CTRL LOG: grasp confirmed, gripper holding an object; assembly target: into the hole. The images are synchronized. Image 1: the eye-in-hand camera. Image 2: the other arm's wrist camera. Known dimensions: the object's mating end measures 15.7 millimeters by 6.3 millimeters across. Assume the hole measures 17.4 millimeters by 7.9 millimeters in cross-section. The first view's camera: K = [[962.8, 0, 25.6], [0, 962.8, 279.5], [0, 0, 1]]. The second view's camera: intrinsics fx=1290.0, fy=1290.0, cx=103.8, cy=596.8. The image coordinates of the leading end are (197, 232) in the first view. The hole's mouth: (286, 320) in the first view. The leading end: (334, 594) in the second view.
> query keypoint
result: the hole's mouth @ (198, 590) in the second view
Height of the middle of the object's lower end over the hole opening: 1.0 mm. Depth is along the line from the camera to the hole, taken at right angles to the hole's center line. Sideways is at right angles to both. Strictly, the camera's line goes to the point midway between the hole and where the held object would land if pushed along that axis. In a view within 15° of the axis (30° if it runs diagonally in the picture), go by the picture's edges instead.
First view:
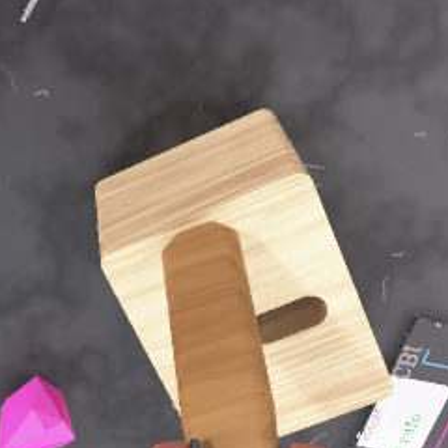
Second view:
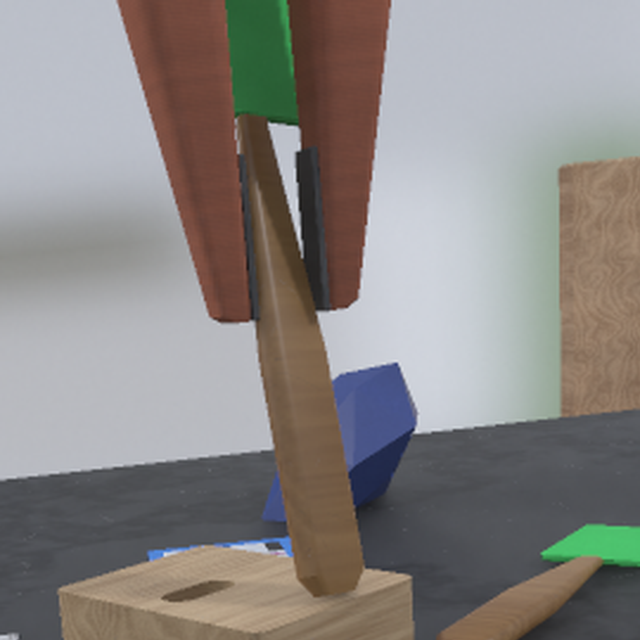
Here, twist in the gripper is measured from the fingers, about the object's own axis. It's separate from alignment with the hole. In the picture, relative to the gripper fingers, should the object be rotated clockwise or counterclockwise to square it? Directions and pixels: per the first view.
It should be rotated clockwise.
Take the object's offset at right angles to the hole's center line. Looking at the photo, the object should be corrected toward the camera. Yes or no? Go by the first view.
No
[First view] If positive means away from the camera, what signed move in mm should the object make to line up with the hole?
+26.9 mm
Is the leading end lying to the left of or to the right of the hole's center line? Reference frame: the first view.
left
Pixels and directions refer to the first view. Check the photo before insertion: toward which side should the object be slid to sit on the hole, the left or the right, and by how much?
The right, 11.2 mm
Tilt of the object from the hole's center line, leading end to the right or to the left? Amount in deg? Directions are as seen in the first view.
5.2 degrees right
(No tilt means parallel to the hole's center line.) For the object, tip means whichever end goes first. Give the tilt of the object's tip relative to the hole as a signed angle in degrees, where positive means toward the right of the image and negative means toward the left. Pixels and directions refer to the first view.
+5.2°
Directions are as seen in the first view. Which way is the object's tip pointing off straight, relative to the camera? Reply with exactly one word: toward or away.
toward
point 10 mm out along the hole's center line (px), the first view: (297, 346)
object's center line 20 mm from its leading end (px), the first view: (209, 306)
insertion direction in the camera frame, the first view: [0.03, -0.49, 0.87]
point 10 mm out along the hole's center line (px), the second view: (194, 542)
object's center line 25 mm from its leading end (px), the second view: (311, 462)
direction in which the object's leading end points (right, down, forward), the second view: [0.17, 0.99, -0.02]
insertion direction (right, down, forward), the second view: [0.10, 0.96, 0.25]
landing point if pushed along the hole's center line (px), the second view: (335, 599)
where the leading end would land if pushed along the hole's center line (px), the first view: (197, 230)
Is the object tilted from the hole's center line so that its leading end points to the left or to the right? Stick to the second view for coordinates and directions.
right
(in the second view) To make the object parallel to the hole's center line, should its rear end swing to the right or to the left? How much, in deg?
5.9 degrees right
